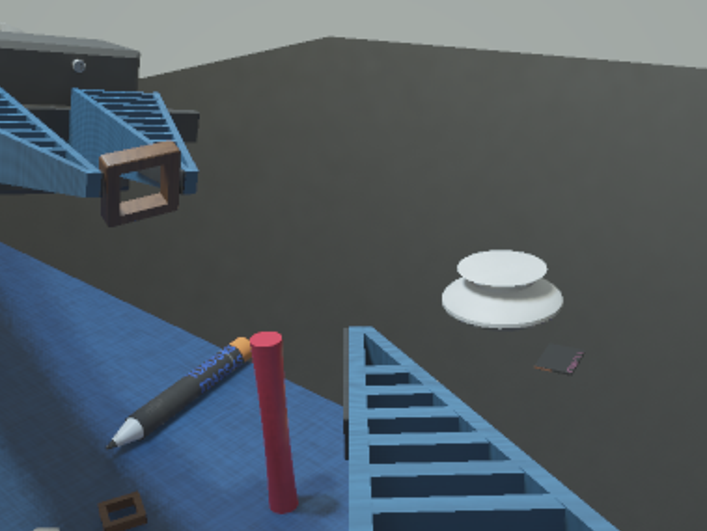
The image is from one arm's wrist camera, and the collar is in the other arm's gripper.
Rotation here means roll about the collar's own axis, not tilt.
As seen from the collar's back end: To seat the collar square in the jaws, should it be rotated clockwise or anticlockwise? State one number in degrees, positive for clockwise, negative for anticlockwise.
-14

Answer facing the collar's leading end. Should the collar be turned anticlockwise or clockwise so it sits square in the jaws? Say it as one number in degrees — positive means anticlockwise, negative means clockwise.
-14

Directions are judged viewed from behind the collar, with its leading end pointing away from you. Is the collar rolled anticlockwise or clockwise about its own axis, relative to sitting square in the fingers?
Clockwise

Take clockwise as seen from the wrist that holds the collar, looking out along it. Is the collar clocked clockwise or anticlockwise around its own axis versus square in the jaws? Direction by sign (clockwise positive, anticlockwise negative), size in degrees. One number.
14
